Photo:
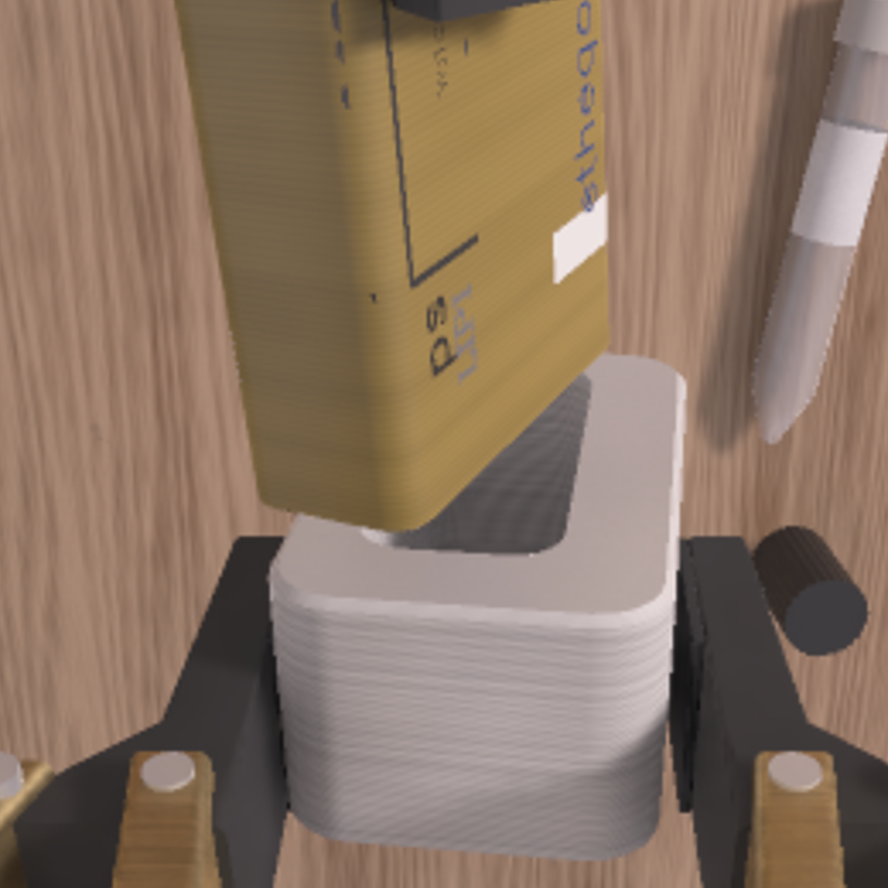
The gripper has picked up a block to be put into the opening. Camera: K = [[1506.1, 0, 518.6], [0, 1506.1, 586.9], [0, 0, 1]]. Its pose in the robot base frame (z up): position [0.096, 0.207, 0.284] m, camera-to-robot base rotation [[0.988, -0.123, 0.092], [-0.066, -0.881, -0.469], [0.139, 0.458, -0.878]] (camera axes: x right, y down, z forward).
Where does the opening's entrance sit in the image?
[486, 447]

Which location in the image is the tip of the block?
[447, 413]

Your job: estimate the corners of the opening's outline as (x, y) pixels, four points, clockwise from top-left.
[429, 360], [595, 369], [560, 558], [349, 545]

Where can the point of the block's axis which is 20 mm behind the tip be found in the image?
[429, 207]

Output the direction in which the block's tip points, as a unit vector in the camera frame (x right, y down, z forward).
[0.05, 0.84, 0.54]

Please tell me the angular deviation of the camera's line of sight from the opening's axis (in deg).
64

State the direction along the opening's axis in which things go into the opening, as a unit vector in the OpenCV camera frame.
[-0.01, 0.86, 0.52]

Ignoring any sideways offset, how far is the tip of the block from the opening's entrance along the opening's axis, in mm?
12.7 mm

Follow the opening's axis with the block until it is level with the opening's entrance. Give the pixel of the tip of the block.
[450, 530]

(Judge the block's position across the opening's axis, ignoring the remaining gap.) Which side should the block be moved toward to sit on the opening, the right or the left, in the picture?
right

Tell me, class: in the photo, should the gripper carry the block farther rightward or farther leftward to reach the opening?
It should carry it farther rightward.

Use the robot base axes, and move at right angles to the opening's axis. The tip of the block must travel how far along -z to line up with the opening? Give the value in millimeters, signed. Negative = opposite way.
18.4

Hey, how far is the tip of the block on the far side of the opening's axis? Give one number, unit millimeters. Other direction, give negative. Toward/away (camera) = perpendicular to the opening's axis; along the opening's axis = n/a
-18.9

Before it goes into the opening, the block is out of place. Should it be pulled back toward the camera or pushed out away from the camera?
Pushed out

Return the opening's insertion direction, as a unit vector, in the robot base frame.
[-0.06, -1.00, -0.06]

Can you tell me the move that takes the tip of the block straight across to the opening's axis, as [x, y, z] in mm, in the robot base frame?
[5.9, 0.8, -18.4]

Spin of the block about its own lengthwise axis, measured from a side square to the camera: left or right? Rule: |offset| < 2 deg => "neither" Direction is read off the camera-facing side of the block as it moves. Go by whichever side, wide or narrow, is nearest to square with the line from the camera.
left

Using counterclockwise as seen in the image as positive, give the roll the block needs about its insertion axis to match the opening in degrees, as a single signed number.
20

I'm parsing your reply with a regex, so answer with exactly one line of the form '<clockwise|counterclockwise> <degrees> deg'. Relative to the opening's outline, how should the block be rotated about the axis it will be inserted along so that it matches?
counterclockwise 20 deg

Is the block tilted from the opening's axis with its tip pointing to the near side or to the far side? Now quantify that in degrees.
2 deg to the far side

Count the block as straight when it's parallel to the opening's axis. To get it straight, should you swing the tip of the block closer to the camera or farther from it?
closer

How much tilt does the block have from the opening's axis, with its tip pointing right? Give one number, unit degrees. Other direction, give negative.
4

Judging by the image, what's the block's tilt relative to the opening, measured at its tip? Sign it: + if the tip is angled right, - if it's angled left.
4°
